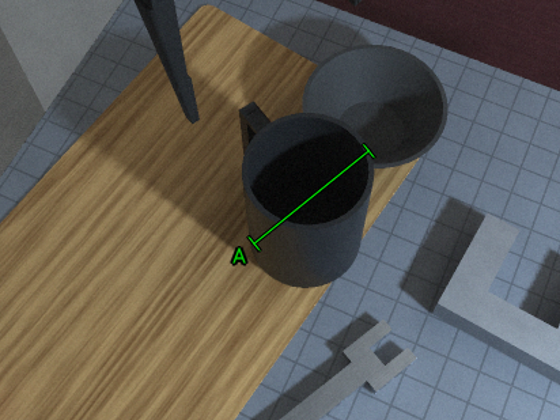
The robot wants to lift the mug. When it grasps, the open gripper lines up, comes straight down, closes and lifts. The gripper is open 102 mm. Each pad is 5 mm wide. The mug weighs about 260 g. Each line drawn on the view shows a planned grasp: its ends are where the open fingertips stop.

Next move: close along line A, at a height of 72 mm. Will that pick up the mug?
Yes
